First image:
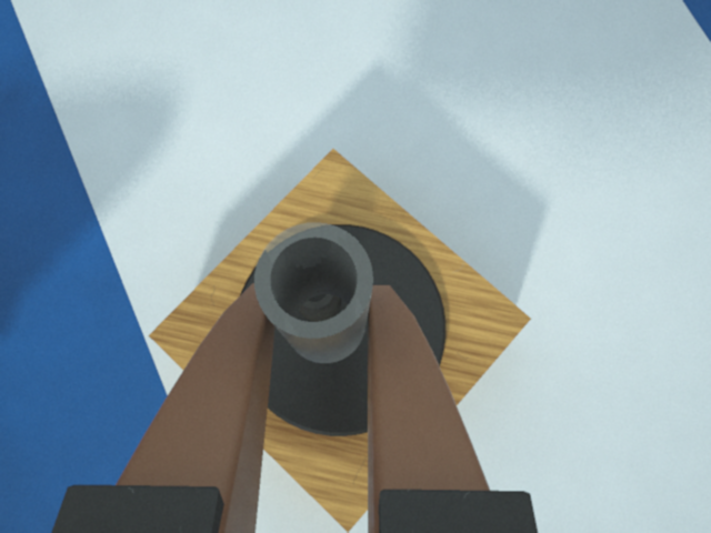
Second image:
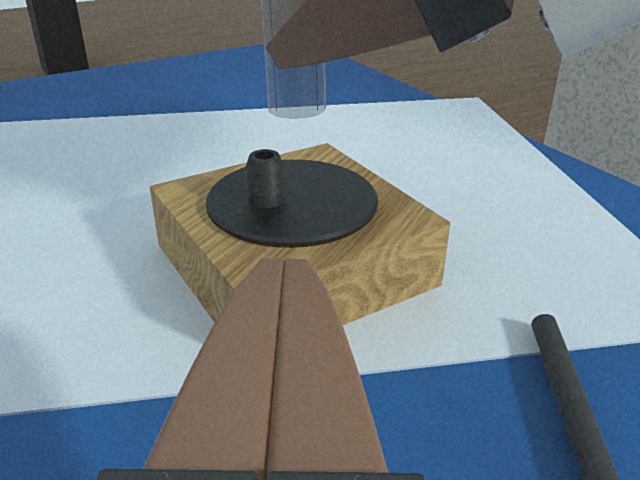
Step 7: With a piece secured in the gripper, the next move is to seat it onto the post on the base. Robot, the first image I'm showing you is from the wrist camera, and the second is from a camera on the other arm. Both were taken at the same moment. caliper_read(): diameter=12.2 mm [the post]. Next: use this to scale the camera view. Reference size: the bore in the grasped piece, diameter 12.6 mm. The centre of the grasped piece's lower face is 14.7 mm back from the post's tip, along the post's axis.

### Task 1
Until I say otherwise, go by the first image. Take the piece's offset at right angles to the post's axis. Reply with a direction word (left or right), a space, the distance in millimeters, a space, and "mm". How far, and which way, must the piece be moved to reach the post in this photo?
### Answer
left 3 mm

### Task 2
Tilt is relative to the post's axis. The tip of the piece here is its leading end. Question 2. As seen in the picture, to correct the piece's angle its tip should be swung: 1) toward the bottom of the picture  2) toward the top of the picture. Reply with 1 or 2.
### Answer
2

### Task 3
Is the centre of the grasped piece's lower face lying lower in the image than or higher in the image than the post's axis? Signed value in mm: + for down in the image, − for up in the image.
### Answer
10

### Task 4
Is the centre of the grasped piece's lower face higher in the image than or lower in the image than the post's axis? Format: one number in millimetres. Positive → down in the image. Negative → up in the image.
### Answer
10

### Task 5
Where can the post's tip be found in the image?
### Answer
(314, 289)

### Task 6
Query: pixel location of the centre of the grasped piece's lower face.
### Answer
(325, 322)

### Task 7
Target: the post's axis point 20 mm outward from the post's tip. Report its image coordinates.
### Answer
(307, 272)

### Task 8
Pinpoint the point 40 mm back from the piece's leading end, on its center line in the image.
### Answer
(314, 282)

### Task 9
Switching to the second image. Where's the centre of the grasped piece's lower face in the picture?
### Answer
(297, 109)

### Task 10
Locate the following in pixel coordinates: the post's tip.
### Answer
(264, 155)

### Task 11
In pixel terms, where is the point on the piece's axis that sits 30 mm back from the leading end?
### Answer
(292, 4)

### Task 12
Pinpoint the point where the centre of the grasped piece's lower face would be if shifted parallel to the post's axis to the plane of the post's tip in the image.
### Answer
(297, 154)

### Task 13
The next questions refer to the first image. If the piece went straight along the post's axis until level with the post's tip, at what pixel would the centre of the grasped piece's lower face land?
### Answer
(328, 330)

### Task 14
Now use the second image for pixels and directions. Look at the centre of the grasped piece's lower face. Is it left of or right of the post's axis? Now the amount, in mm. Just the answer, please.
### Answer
right, 10 mm

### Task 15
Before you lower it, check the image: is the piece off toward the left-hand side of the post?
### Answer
No
